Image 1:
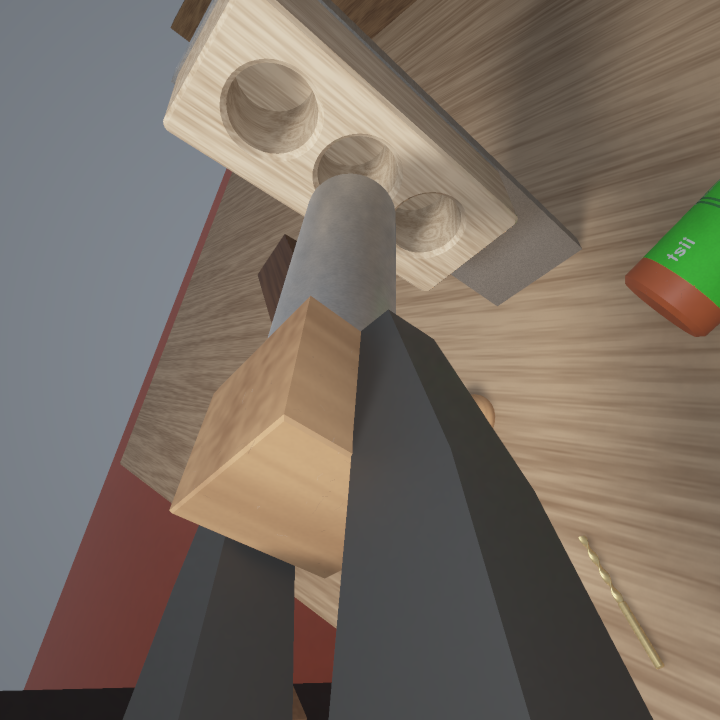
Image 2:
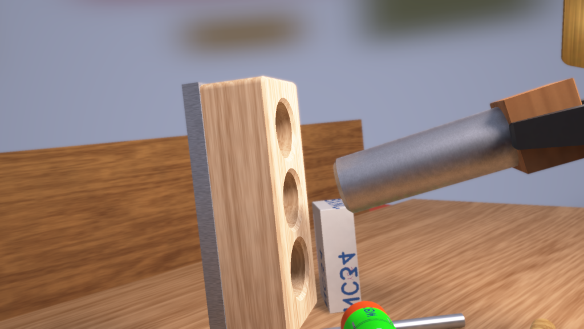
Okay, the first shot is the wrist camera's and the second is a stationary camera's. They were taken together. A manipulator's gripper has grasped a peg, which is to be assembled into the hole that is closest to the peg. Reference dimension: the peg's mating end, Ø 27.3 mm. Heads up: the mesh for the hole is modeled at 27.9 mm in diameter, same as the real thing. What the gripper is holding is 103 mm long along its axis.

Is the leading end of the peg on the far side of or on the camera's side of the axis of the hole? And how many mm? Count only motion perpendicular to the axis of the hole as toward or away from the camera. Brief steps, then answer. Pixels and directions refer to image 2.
Image 2: tip at [341, 186], hole at [293, 199]
Image 1: tip at [351, 214], hole at [358, 177]
Let g be the gap along the axis, d the offset away from image 2's camera, and s the offset downward in image 2
s ≈ -4.9 mm
In image 2 it looks 23.3 mm out along the axis: 0.95 g + 0.31 d = 23.3
In image 1 it looks -3.4 mm across the axis (right is positive): 0.83 d + 0.56 s = -3.4
Solving: g = 24.8 mm, d = -0.8 mm
Answer: 0.8 mm to the camera's side
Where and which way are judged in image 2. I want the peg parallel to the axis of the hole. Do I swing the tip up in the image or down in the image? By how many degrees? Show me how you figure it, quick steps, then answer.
Tip at [341, 186]
50 mm back along its center line: [446, 154]
If it were straight, that would be at [451, 180]
The difference has a component of 26.0 px up in the image
At about 2.23 px/mm, that's 26.0 / 2.23 = 11.7 mm
Its tail end leans asin(11.7 / 50) = 14° that way, so its tip points down in the image
Answer: 14° up
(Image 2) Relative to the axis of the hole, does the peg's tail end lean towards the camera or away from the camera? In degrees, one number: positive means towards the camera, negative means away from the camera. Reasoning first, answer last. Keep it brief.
If it were straight, the peg would be seen about 78° from end-on
It's seen about 81° from end-on
Its tail end leans 81 - 78 = 3° away from the camera, so its tip points towards the camera
Answer: -3
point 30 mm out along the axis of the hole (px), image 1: [365, 233]
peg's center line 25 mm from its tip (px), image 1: [345, 255]
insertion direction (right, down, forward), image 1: [-0.07, -0.80, 0.60]
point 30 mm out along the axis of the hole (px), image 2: [353, 196]
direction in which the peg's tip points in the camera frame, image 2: [-0.92, 0.30, 0.25]
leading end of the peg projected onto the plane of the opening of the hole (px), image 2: [292, 189]
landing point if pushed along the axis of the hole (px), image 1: [347, 169]
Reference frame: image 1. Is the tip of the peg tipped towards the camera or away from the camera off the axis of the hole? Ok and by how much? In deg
12° away
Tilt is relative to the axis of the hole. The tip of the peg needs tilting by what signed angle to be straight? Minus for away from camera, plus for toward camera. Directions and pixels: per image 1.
+12°
